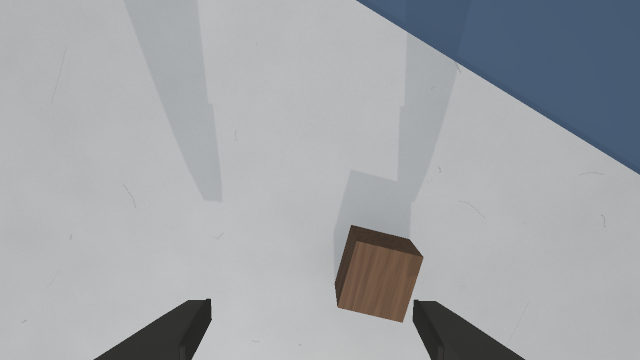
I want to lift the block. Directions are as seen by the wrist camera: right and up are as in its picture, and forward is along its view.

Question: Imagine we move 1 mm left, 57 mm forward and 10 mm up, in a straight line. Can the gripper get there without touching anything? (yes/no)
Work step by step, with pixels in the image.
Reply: Path of the gripper's tip: (312, 309) to (313, 247)
Height above the table: 28 mm to -30 mm
After 10 mm, a finger hits the block at (409, 286).
Answer: no
